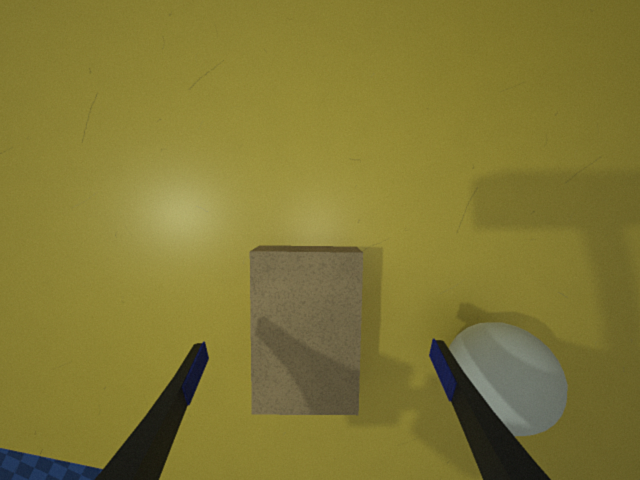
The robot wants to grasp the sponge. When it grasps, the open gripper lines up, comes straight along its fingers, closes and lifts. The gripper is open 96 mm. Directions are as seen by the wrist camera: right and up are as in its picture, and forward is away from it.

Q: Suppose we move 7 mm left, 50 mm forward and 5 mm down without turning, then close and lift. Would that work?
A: Yes.

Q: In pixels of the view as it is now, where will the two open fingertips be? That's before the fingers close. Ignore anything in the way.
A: (227, 326) and (386, 324)

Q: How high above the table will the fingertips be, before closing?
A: 8 mm

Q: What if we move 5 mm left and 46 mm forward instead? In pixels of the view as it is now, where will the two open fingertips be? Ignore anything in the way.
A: (229, 319) and (391, 317)

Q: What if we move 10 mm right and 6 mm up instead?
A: (230, 336) and (453, 333)

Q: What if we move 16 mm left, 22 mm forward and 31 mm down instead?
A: (192, 394) and (382, 392)

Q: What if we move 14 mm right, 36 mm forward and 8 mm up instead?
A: (257, 311) and (430, 309)

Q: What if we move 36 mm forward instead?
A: (232, 325) and (405, 323)

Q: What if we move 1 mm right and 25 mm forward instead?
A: (228, 331) and (413, 328)
